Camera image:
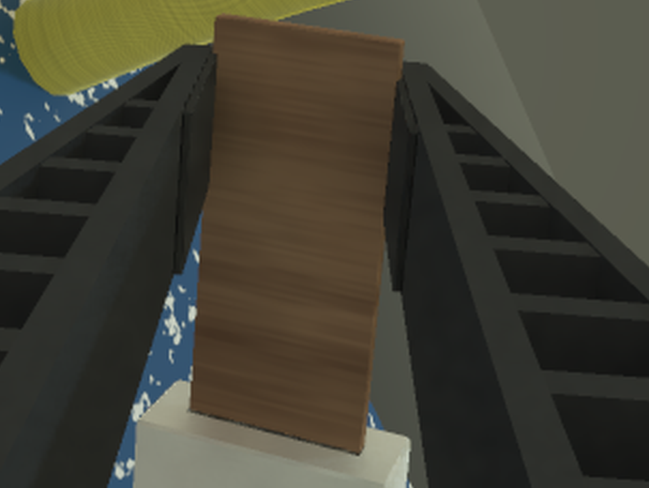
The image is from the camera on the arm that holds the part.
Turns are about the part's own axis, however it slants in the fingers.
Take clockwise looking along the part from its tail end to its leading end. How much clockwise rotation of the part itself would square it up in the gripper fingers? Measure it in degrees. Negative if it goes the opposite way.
-18

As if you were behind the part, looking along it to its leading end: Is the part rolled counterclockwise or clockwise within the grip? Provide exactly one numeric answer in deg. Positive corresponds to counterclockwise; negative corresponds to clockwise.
-18
